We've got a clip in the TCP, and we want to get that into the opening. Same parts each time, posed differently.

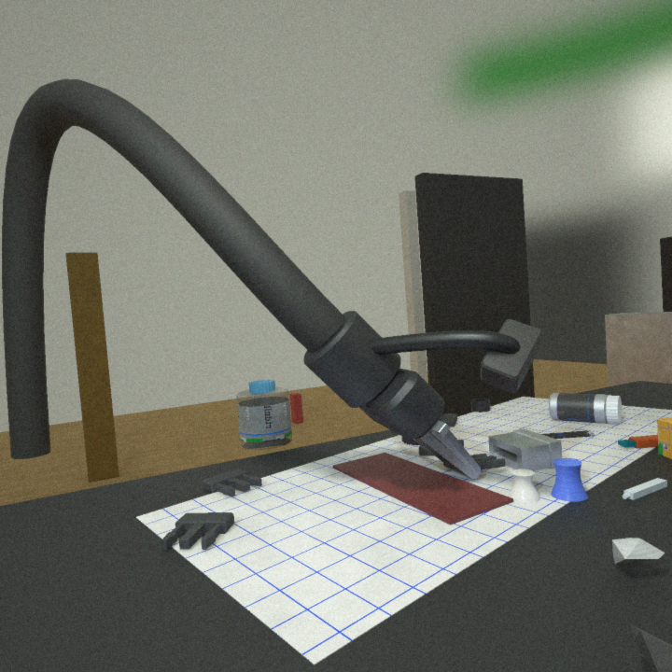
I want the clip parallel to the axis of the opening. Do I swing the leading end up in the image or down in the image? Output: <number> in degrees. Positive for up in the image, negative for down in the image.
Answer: 2
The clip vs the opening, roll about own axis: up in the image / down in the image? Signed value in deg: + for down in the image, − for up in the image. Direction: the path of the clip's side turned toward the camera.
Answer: -5
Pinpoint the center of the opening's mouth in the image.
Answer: [504, 453]
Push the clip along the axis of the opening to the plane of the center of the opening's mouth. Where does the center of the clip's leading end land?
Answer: [504, 457]
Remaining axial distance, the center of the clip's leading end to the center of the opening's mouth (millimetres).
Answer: 11 mm

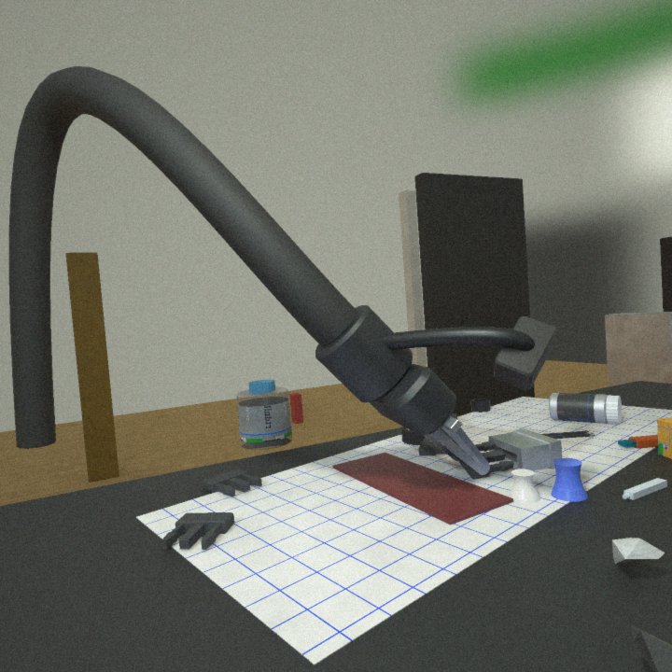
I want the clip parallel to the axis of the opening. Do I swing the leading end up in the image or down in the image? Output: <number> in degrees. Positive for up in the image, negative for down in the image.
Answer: 0
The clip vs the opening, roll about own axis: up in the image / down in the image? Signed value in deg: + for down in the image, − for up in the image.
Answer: 23
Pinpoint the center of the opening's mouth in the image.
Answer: [504, 453]
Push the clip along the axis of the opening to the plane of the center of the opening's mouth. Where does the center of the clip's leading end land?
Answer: [506, 454]
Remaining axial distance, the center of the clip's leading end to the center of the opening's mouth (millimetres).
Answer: 3 mm

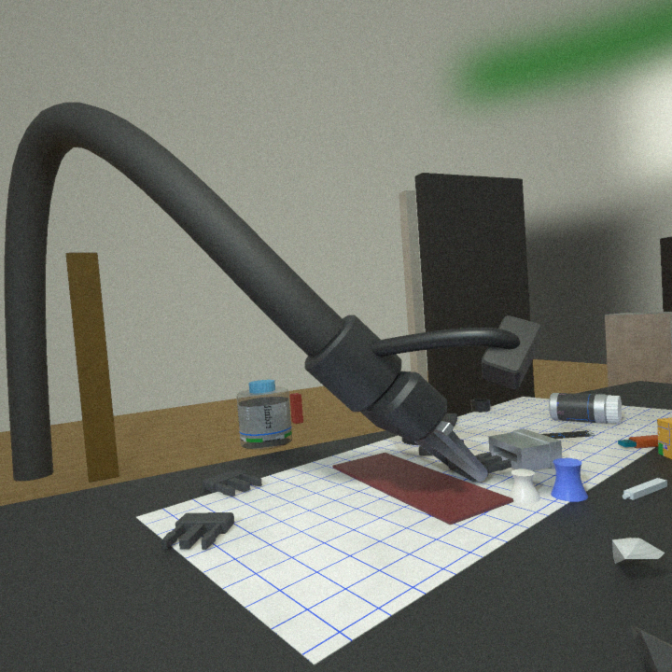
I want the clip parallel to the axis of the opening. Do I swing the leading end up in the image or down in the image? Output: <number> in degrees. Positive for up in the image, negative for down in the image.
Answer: -4
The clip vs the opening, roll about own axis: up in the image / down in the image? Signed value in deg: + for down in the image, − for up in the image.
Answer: -1
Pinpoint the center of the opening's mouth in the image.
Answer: [504, 453]
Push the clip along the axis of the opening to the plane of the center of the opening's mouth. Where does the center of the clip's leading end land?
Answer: [508, 457]
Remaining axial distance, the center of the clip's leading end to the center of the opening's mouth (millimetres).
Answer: 10 mm

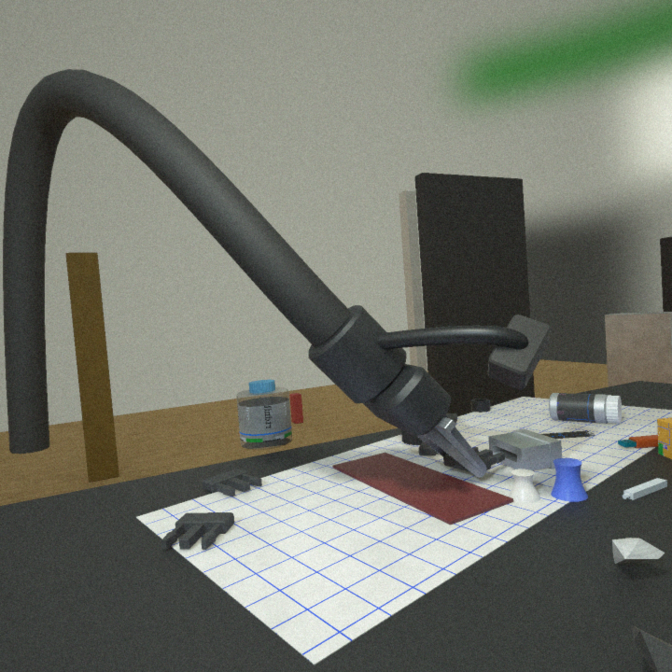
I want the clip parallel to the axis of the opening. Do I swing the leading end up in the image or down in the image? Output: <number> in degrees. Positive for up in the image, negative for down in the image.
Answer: -7
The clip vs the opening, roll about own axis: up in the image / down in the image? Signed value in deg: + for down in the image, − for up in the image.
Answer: 0
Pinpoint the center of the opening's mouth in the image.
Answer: [504, 453]
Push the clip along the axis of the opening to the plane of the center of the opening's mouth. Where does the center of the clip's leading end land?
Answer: [500, 451]
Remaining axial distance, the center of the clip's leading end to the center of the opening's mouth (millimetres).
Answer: 12 mm
